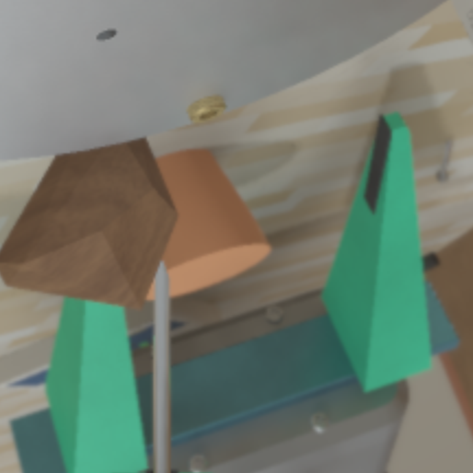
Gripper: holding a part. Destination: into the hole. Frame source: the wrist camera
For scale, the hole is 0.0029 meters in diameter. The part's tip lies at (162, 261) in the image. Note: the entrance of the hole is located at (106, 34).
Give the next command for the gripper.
Tilt the part's back end 14° right and 31° to the far side, pivoting on its tip. Move the part 2 mm right. Then guide it straight in.
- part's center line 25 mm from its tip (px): (162, 454)
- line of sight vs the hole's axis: 66°
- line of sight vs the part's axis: 48°
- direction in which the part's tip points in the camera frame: [0.00, -0.56, 0.83]
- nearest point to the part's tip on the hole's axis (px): (180, 255)
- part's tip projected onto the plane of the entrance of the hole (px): (89, 40)
